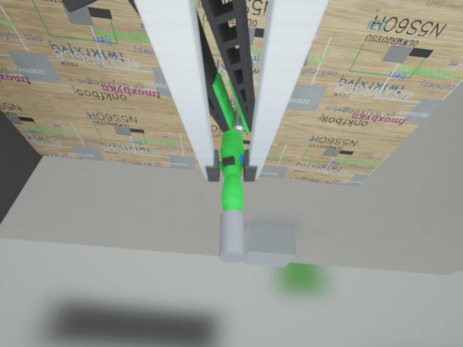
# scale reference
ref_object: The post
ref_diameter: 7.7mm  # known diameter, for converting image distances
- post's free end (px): (237, 132)
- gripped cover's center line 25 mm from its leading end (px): (232, 167)
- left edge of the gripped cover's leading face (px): (221, 137)
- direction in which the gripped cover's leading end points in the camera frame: [0.00, -0.76, 0.65]
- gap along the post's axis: 6.0 mm
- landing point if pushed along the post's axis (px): (233, 131)
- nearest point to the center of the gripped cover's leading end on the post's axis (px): (237, 138)
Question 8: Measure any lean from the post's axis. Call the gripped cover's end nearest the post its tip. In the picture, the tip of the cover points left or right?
left
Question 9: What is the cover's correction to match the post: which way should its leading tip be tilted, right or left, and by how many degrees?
Right, 5 degrees
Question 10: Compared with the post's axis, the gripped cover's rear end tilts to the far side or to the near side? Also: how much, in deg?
1° to the near side
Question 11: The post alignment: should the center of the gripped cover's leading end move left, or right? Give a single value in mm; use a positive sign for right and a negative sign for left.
3.0
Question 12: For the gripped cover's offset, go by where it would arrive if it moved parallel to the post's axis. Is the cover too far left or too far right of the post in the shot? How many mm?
Left, 3.0 mm
